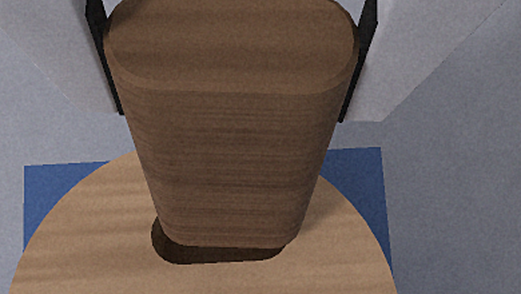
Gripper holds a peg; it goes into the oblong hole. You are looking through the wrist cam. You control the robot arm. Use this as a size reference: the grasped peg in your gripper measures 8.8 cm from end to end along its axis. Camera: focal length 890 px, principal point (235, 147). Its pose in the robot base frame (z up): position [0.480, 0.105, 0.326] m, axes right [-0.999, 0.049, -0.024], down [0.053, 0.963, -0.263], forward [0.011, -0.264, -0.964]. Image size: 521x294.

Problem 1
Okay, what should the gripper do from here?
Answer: Tilt the peg's upper end 3° down in the image, pivoting on its leading end. Turn it 5° counterclockwise, as seen from its upper end. Move the peg 2.5 mm left and 1.9 mm down in the image. Then push it straight in.

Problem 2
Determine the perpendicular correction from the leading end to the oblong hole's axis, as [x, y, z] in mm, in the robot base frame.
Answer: [2.6, 1.8, 0.0]

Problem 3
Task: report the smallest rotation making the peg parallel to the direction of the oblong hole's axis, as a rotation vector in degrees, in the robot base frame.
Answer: [-3, 2, 0]

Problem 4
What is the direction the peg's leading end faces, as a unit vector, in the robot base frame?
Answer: [0.03, 0.05, -1.00]

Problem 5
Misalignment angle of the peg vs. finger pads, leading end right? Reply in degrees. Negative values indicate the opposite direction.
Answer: 0

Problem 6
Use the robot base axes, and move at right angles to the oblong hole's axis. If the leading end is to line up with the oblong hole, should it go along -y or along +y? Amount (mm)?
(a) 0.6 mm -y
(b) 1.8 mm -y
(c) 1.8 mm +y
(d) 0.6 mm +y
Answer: c
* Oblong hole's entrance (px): (220, 232)
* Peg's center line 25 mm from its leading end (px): (230, 185)
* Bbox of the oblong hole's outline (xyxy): [151, 200, 289, 264]

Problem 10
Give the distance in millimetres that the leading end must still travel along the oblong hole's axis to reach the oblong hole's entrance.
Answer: Hard to tell when looking along the axis: probably 0 to 10 mm. A side view would help.
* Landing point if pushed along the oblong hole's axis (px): (231, 223)
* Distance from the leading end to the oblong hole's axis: 3.1 mm
